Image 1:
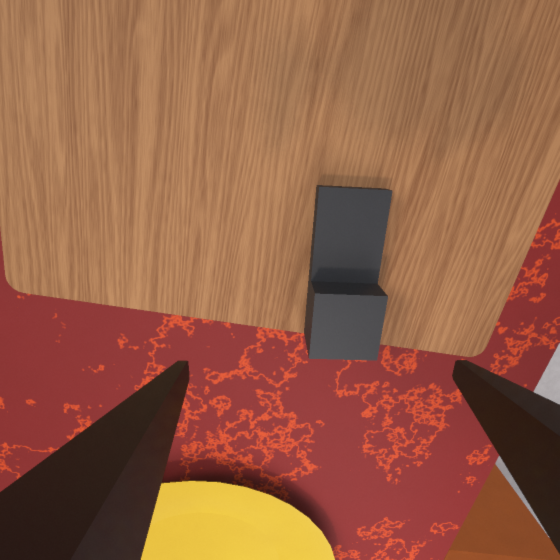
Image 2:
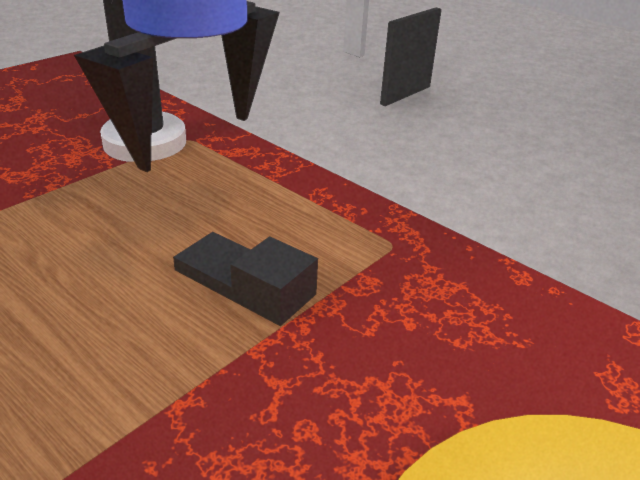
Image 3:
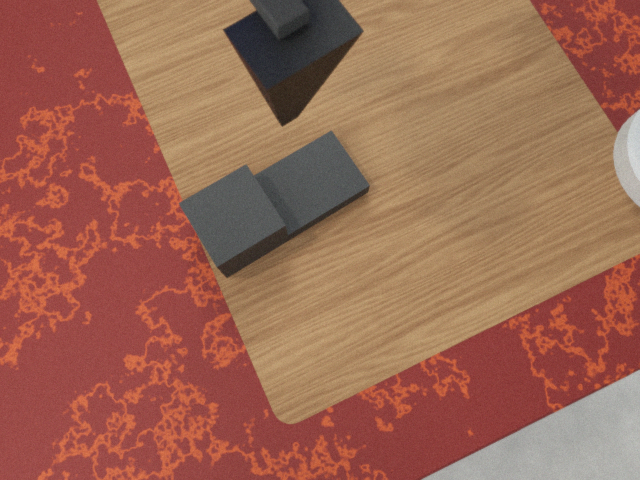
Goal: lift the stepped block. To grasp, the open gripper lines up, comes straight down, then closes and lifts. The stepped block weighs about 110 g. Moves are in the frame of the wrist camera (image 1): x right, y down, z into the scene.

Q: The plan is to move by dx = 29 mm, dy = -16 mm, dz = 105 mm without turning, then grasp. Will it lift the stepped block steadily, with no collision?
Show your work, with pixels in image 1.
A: Open fingertips: [278, 301] and [416, 301]
Their height above the table: 32 mm
Way in: clear.
The fingers overlap it by 4 mm from their tips.
Width at the pads: 45 mm
Once gripped, the pads press on it head-on.
Weight: about 110 g
Center of mass: [343, 289], 1 mm horizontally from the middle of where it's gripped
The pads can hold that.
Answer: Yes.

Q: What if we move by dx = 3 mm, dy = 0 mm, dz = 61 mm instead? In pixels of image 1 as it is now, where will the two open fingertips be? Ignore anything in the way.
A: [226, 337] and [399, 337]

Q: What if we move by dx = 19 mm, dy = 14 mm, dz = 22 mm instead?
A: [251, 389] and [471, 388]

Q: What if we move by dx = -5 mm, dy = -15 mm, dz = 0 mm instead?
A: [174, 323] and [439, 323]

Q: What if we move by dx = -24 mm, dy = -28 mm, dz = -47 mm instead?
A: [0, 288] and [455, 290]
